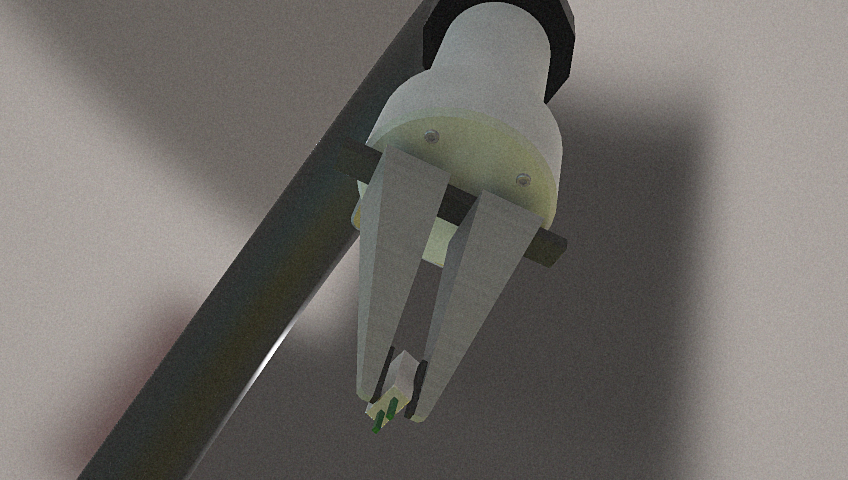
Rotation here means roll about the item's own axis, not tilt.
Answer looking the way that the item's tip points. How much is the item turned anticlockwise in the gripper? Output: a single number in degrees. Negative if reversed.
18
